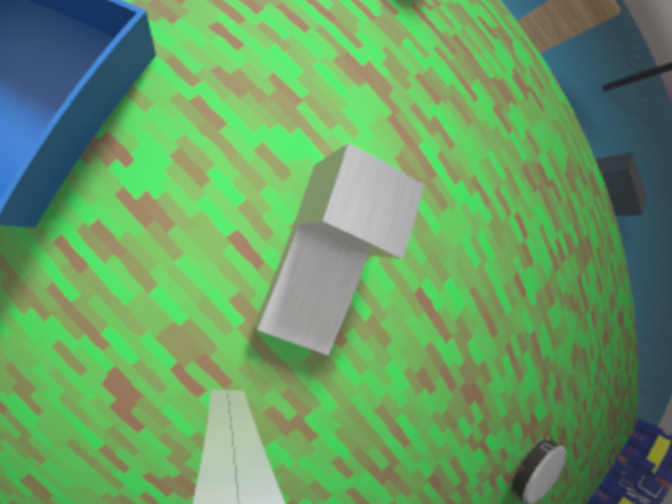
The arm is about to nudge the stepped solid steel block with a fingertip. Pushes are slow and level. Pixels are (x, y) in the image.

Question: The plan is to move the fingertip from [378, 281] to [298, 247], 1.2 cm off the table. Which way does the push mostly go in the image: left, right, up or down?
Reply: left

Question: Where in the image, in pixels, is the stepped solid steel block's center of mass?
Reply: [343, 231]

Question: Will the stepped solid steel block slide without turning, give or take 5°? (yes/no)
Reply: no
